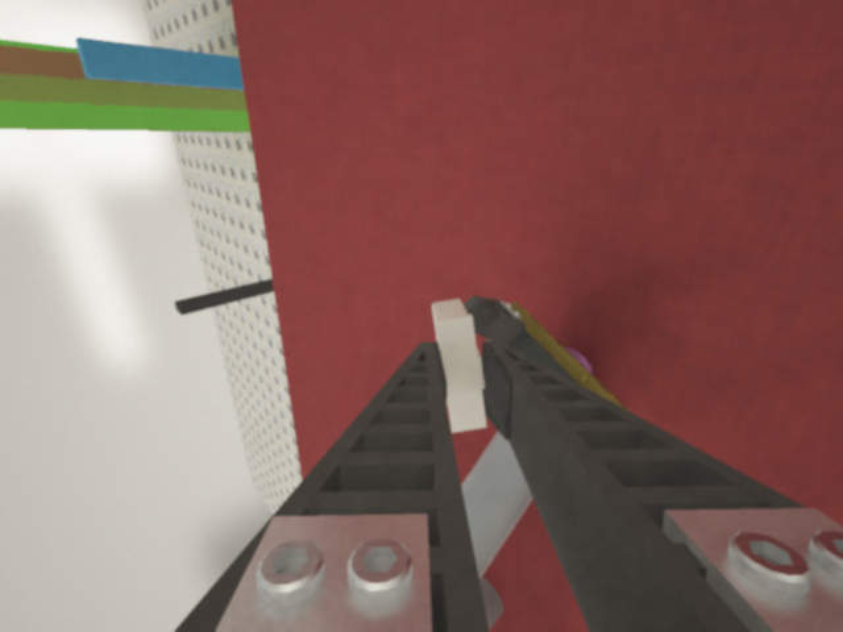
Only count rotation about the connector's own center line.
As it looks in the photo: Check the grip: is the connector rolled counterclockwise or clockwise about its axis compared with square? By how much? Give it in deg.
counterclockwise, 9°
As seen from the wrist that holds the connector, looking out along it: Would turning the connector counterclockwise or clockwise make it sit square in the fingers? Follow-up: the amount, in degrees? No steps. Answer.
clockwise, 9°
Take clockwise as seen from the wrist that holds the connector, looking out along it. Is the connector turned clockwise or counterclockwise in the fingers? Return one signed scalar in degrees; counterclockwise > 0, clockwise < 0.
9
